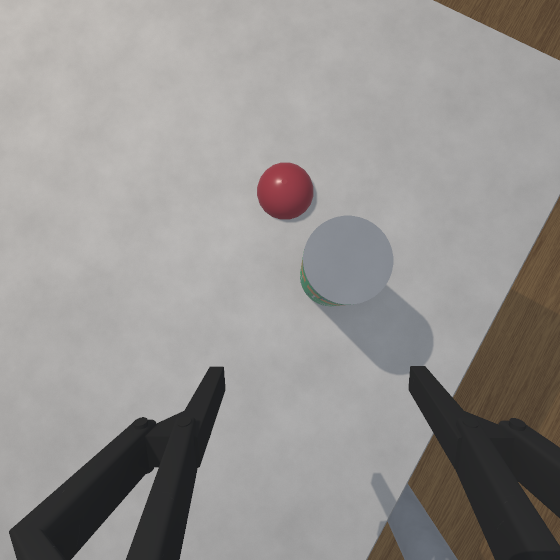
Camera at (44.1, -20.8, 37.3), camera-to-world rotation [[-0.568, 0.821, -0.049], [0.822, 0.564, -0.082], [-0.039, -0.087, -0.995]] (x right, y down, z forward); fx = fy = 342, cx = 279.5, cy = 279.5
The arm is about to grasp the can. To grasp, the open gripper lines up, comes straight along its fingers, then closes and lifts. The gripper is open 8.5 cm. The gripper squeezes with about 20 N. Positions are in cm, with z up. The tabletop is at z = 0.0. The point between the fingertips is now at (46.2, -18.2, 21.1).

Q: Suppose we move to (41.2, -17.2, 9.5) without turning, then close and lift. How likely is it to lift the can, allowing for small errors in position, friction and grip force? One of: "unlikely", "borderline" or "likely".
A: unlikely
